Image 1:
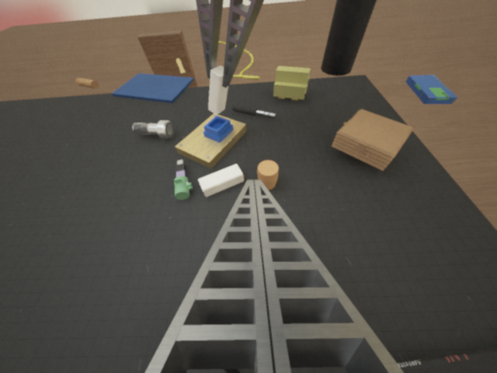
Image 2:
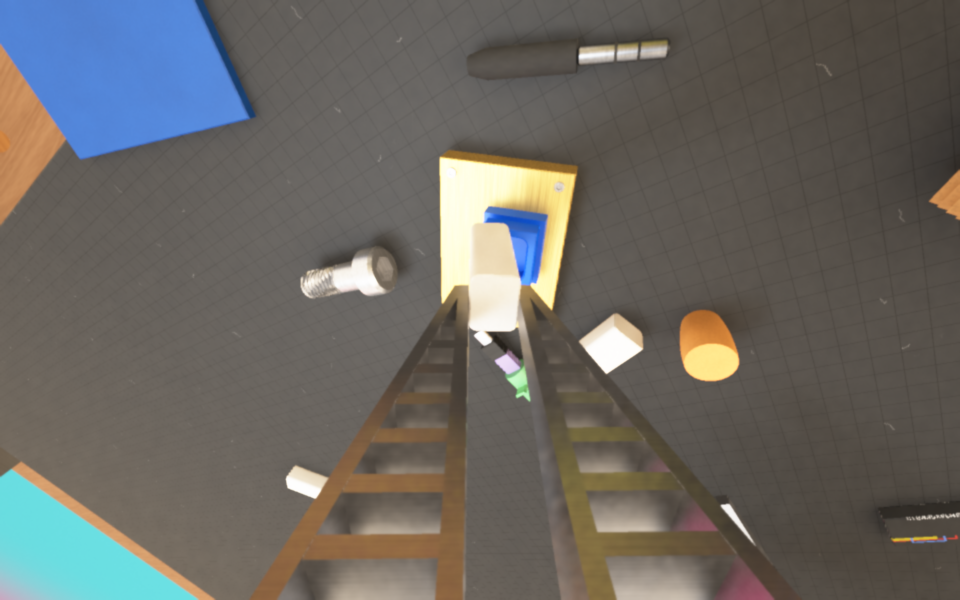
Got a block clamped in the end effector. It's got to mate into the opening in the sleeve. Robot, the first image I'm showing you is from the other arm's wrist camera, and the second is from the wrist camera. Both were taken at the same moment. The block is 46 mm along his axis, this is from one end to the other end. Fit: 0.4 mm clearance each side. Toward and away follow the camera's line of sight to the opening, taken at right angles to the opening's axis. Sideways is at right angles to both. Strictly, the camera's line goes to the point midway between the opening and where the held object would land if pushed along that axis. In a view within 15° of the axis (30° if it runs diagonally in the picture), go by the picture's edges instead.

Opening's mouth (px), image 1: [216, 123]
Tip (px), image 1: [216, 109]
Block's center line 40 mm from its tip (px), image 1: [220, 76]
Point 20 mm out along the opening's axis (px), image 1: [213, 108]
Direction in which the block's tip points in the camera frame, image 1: [-0.24, 0.52, 0.82]
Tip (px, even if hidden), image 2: [488, 245]
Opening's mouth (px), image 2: [507, 258]
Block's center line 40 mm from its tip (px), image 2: [493, 295]
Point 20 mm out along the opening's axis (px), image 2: [495, 283]
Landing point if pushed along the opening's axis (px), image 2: [495, 233]
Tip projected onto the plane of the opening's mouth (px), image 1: [218, 117]
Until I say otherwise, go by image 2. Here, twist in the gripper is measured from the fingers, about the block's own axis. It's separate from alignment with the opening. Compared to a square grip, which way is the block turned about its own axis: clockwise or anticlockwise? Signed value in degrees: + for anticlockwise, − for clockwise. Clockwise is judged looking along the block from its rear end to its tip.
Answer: -2
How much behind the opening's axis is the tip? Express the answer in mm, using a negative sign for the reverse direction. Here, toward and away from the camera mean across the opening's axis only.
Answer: -8.1
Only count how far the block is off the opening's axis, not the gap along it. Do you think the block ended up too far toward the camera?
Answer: Yes
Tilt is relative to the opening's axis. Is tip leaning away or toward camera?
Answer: away
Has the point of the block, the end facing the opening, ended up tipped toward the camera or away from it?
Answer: Away from it
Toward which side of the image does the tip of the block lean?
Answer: Left
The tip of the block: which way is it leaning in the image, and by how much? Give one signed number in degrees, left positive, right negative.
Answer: 13°
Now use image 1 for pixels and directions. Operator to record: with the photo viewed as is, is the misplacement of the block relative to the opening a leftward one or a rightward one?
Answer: Rightward
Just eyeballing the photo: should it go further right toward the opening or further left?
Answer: It should go further left.
